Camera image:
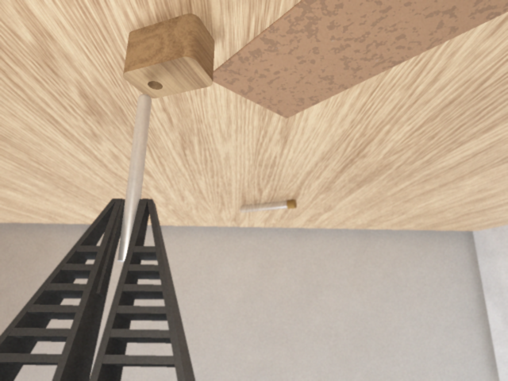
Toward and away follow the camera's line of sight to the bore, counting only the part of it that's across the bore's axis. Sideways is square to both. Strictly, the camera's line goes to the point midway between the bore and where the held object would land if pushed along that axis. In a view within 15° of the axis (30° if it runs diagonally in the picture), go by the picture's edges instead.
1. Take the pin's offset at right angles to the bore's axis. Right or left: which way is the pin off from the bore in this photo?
It's off to the left.
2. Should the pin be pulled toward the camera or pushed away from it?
pushed
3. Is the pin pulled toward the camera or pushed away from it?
pulled
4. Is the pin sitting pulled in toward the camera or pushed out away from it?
Pulled in toward the camera, 2.4 mm.
